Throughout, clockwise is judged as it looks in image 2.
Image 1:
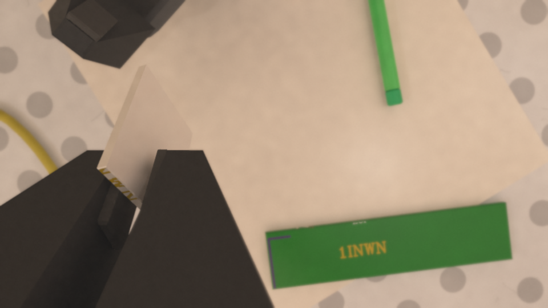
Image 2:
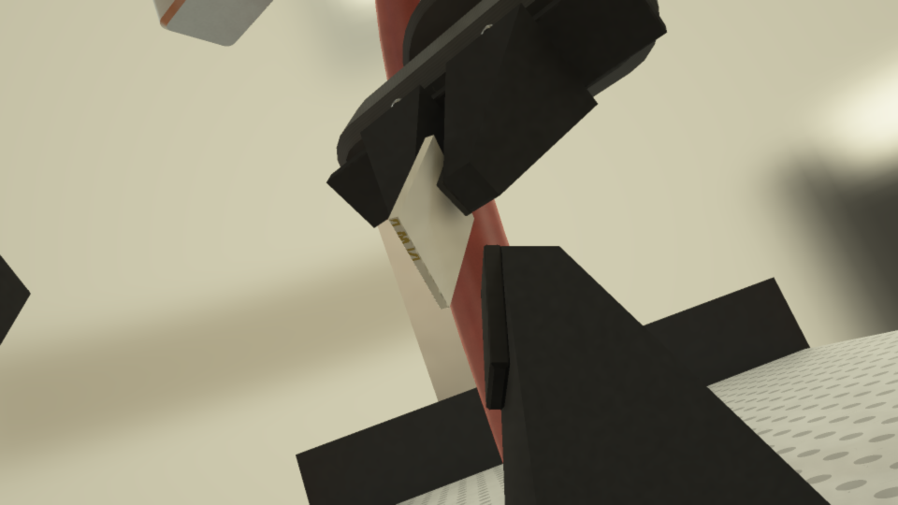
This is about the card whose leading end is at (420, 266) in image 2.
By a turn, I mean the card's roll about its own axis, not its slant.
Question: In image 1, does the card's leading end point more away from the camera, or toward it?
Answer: Away

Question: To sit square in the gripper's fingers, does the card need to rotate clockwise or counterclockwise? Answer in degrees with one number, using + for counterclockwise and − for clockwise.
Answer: 17.7
